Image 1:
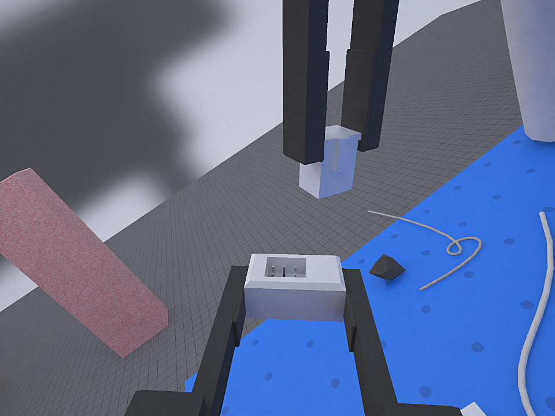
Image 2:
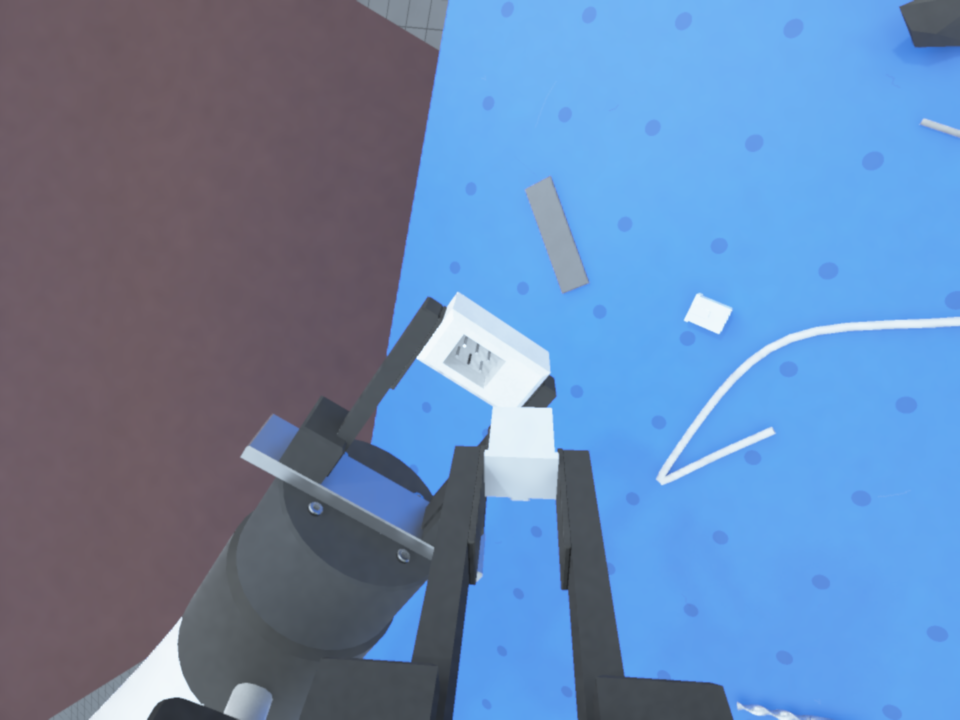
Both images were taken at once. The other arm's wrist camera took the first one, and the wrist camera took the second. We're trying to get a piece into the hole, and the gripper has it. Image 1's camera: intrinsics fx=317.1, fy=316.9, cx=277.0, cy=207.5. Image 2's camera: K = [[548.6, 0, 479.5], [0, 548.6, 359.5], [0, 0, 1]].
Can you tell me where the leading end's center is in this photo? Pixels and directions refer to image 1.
(325, 188)

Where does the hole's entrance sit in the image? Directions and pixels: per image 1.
(286, 266)

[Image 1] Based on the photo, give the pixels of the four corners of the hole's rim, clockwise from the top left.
(267, 257), (306, 258), (306, 277), (264, 276)

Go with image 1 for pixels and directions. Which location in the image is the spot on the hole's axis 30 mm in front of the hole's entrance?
(286, 192)

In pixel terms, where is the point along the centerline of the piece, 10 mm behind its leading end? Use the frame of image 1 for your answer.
(327, 160)

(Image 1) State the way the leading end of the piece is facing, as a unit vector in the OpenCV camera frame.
[-0.01, 0.87, 0.49]

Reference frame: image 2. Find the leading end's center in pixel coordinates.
(521, 424)

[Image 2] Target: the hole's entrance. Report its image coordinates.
(474, 362)

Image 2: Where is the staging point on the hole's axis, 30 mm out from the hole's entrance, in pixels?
(463, 417)

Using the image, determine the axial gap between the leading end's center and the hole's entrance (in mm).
28.9

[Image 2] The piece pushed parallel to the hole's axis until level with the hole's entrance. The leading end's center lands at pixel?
(522, 370)

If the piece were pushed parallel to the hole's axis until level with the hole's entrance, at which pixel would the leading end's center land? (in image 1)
(320, 257)

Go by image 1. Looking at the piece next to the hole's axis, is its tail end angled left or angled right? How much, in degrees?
1° right

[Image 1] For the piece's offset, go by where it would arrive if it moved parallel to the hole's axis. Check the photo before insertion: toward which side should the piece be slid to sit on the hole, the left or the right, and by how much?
The left, 12.8 mm

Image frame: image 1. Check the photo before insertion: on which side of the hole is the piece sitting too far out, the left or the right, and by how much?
The right, 12.8 mm

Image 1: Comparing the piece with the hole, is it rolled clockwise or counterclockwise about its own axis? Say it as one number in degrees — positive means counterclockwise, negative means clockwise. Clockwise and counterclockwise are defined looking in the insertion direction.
35

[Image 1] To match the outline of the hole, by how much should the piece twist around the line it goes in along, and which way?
Clockwise, 35°.

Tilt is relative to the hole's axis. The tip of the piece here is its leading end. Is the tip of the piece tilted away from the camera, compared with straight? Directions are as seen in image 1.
Yes

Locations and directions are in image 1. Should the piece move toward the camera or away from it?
toward

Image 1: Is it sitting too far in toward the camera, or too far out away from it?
Too far out away from it
